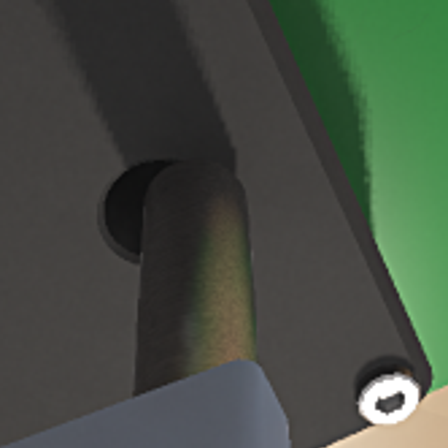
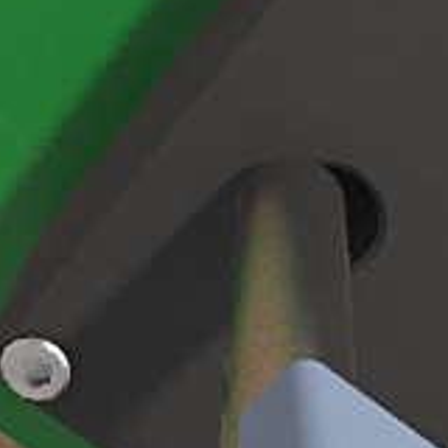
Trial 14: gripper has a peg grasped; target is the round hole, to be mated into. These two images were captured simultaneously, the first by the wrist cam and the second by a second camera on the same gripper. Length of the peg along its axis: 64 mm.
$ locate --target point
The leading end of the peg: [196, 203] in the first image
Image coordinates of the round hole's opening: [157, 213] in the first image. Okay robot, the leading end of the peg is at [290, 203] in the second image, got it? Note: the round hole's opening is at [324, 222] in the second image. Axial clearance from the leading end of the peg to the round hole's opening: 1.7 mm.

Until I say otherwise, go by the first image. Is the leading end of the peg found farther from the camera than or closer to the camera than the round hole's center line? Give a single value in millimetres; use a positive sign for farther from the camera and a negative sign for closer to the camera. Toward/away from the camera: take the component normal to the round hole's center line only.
-1.0
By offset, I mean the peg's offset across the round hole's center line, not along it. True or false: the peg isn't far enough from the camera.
True
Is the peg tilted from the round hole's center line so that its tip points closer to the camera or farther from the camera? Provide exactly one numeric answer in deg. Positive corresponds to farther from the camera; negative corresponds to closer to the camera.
2.4
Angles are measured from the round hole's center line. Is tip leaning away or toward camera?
away
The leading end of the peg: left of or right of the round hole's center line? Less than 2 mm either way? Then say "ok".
Right
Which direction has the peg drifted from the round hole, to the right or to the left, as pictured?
It has drifted to the right.
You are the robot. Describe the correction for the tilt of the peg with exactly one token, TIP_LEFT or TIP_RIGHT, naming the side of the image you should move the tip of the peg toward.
TIP_LEFT
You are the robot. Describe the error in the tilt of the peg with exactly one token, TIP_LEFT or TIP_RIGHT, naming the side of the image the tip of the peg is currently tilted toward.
TIP_RIGHT
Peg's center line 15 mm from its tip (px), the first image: [196, 290]
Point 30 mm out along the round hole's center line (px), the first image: [202, 408]
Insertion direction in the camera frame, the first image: [-0.14, -0.66, 0.74]
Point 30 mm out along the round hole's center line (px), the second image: [314, 377]
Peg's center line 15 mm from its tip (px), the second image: [290, 292]
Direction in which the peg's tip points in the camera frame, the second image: [-0.01, -0.66, 0.75]
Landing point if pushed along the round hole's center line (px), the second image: [291, 196]
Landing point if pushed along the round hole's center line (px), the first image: [193, 194]
